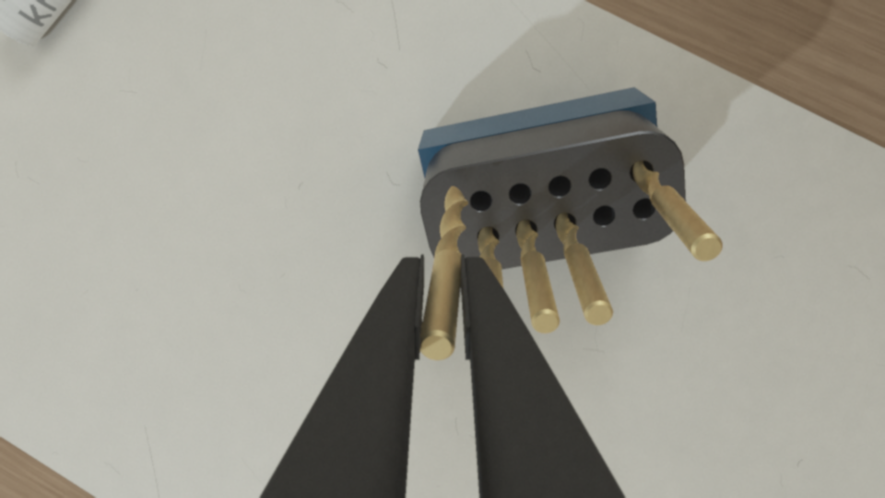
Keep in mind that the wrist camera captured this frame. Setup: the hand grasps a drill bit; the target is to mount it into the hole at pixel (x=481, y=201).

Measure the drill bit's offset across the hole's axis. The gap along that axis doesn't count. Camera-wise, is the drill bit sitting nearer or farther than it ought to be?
nearer
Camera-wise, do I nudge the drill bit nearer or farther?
farther
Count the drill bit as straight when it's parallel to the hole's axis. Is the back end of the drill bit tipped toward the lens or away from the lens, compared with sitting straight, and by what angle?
Away from the lens, 2°
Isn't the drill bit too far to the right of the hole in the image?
No
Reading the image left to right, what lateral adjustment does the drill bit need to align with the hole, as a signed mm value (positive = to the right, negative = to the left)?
+6.7 mm
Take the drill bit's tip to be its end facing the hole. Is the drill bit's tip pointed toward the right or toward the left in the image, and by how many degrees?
Toward the right, 2°
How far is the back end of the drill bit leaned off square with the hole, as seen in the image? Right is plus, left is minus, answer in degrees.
-2°
